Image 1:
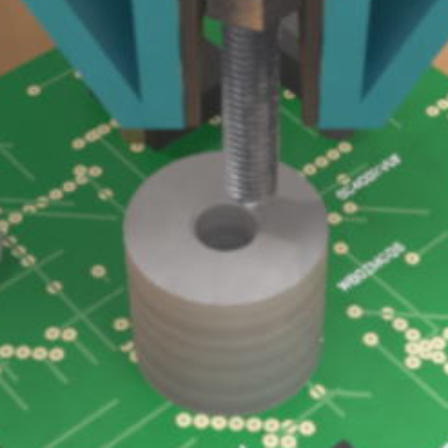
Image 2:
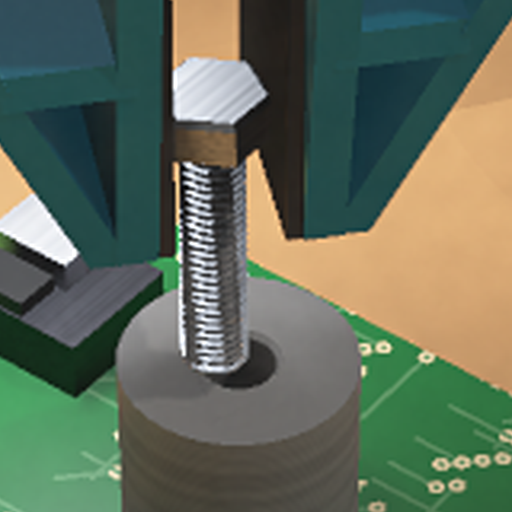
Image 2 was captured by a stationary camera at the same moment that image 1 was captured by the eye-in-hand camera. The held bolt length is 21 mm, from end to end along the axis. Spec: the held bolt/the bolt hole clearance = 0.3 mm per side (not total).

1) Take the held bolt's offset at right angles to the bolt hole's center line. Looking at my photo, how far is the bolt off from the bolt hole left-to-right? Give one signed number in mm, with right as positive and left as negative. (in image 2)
-1.4 mm
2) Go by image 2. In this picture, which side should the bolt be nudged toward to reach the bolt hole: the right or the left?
It should be nudged toward the right.
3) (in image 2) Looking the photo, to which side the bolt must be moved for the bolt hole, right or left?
Right
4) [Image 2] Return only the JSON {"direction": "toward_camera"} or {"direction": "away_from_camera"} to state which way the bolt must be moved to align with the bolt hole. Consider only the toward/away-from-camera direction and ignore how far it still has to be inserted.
{"direction": "away_from_camera"}
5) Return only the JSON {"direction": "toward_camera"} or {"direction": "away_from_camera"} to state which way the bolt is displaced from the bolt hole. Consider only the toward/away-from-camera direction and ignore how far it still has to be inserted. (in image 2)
{"direction": "toward_camera"}
